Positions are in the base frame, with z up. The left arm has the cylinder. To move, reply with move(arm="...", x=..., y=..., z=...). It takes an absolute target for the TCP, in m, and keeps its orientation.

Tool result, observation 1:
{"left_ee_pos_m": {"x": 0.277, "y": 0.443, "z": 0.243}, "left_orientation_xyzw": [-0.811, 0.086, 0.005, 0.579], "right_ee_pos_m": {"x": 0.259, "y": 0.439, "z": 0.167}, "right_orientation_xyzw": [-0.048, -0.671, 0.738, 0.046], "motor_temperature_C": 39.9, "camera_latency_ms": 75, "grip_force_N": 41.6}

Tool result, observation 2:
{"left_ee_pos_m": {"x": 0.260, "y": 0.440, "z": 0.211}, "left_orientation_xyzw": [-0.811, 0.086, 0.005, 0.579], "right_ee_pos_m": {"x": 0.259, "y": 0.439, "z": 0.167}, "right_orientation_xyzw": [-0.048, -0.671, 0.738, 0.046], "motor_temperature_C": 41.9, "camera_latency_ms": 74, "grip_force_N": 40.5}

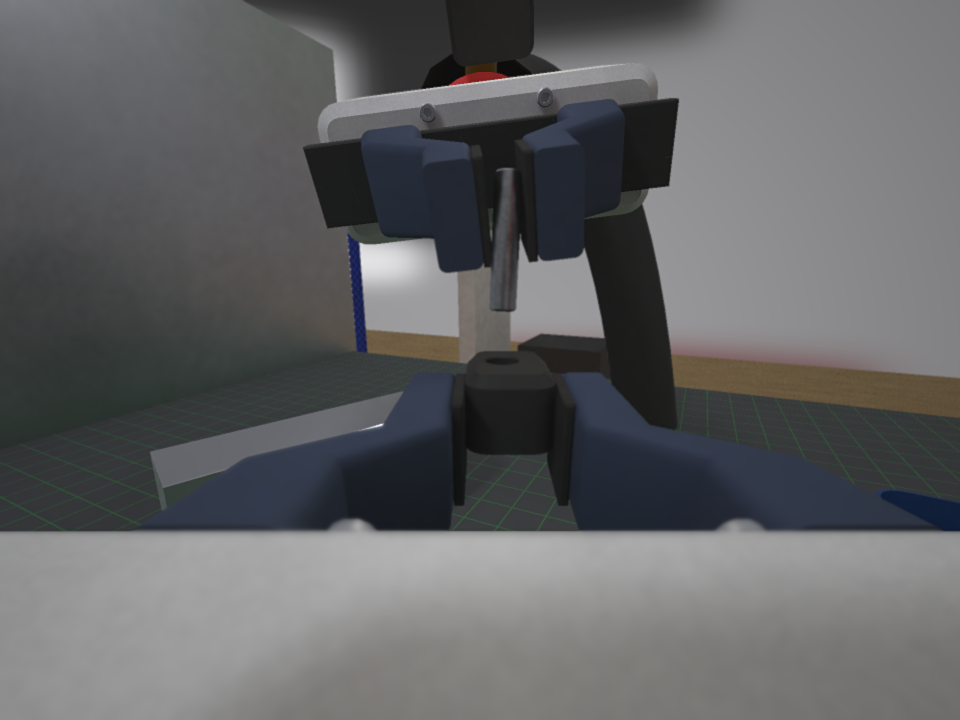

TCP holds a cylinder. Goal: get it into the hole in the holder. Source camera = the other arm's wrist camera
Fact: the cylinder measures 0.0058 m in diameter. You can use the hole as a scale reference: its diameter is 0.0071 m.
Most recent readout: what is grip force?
40.5 N
